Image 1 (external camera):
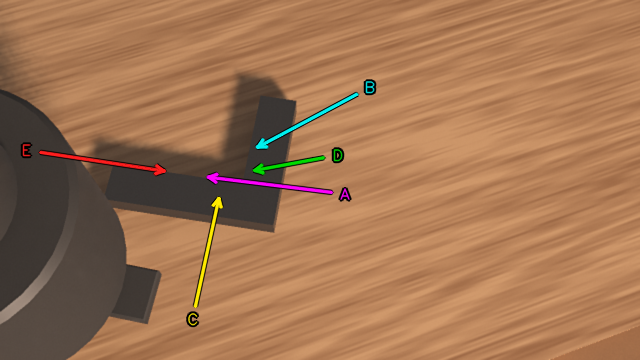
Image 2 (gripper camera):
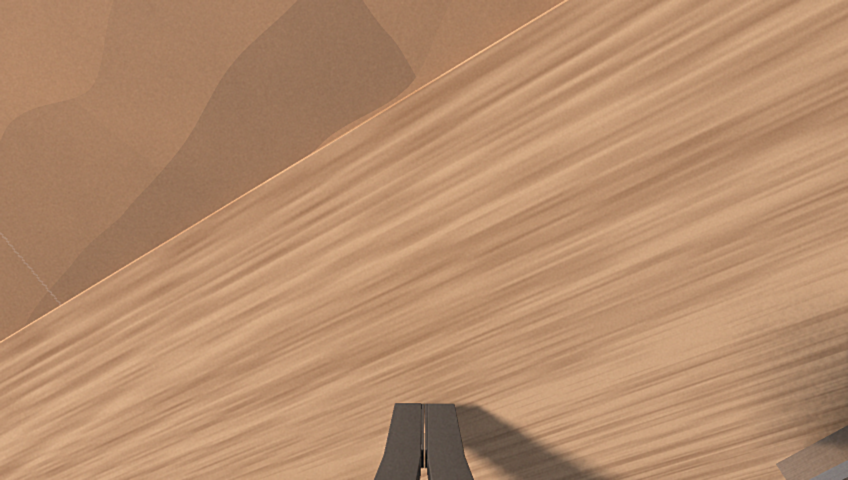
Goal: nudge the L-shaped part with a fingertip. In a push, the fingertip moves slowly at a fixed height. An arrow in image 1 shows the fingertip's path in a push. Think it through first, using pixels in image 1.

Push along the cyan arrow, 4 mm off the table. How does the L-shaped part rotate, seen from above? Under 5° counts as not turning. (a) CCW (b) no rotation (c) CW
Center of mass: (222, 178)
Path: (356, 94) to (257, 147)
Looking along the push, its line passes 6 mm right of the center of mass.
Pushing on the right turns it counterclockwise.
Answer: a
